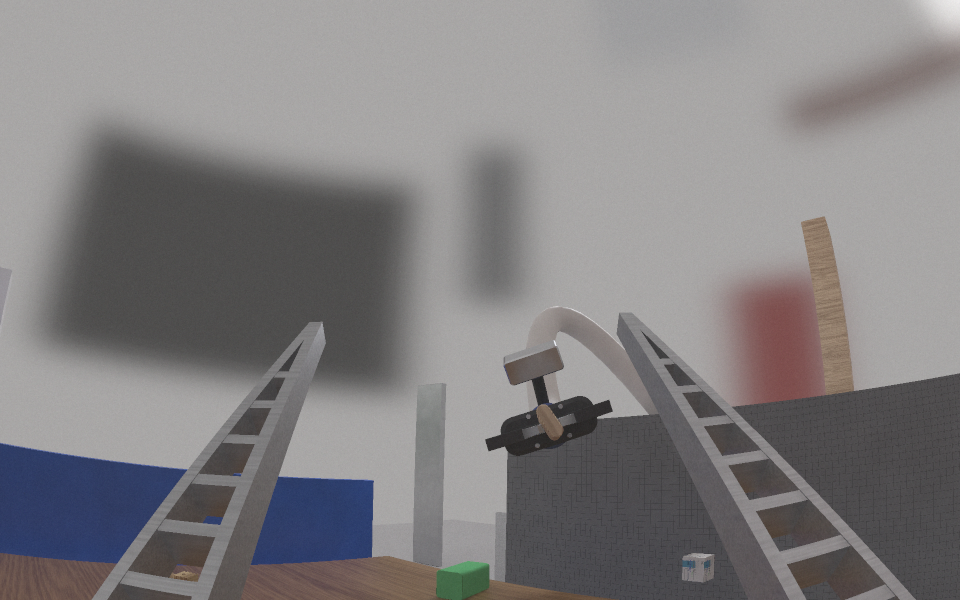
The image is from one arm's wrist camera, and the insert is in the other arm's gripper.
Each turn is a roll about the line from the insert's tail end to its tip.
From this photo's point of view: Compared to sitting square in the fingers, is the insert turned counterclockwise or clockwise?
counterclockwise
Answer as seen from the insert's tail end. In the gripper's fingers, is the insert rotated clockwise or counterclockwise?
clockwise
